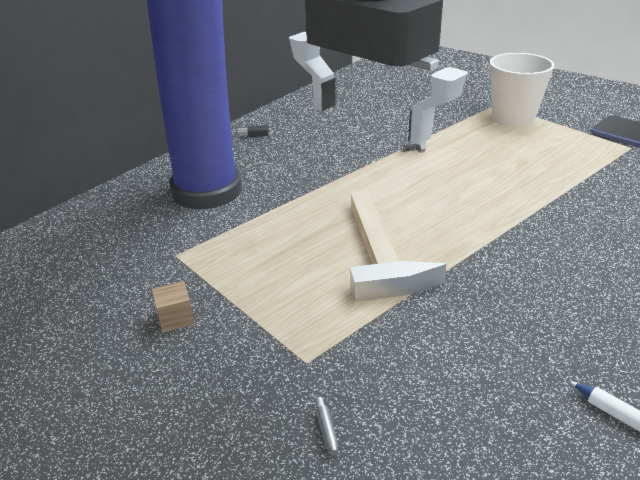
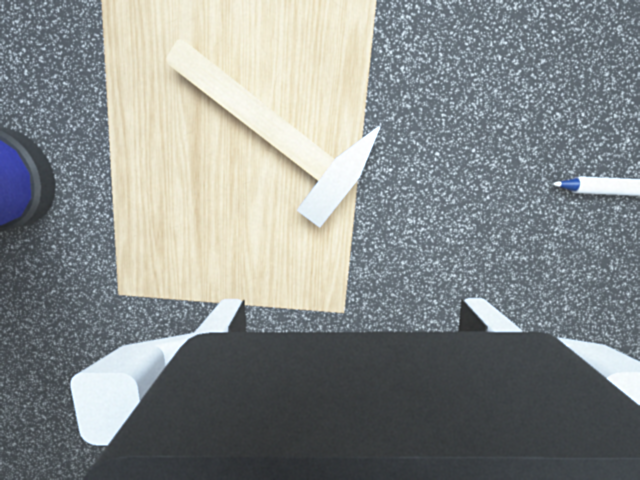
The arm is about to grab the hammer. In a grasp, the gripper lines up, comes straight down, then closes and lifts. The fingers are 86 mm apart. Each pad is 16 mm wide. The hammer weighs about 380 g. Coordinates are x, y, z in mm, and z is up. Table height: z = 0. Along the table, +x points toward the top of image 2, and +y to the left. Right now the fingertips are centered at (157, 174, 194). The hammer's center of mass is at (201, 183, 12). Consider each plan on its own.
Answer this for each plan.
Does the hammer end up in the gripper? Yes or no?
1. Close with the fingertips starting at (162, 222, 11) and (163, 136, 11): No
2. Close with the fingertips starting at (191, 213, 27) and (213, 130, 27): No
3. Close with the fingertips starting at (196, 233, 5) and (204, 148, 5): Yes
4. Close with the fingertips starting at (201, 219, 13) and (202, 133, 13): Yes
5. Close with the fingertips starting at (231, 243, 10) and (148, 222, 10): No
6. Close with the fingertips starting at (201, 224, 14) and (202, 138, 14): Yes
